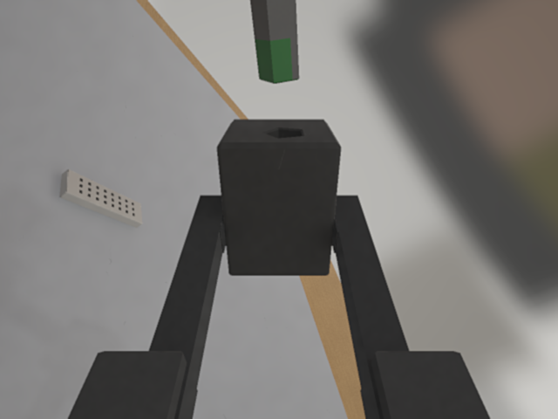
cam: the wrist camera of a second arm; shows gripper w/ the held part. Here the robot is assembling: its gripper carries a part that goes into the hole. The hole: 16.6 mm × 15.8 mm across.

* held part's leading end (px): (280, 78)
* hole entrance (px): (285, 132)
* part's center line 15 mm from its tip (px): (277, 34)
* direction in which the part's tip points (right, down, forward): [0.08, 0.81, 0.59]
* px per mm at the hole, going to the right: 2.4
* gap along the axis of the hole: 21.2 mm
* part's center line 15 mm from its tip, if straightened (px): (281, 34)
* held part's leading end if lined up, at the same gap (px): (285, 78)
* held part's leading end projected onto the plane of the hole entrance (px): (280, 132)

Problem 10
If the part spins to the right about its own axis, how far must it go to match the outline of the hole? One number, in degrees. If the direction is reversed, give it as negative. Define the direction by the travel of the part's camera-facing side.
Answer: 0

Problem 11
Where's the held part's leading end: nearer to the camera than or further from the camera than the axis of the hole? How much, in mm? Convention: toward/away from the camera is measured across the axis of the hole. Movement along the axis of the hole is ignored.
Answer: nearer, 0.4 mm

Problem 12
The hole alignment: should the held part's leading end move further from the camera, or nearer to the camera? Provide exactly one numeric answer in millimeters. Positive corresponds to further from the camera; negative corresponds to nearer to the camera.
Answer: 0.4

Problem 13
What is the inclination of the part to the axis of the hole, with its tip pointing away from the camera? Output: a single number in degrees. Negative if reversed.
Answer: 8

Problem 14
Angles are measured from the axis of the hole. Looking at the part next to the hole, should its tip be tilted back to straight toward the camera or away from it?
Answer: Its tip should be tilted back toward the camera.

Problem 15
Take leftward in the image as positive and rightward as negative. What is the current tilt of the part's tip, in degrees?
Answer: -5°

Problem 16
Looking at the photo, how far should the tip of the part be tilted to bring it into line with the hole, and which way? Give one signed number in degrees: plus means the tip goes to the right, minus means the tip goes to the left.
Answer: -5°

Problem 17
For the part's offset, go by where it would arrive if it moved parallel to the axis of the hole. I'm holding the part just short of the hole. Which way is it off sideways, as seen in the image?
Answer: Left.
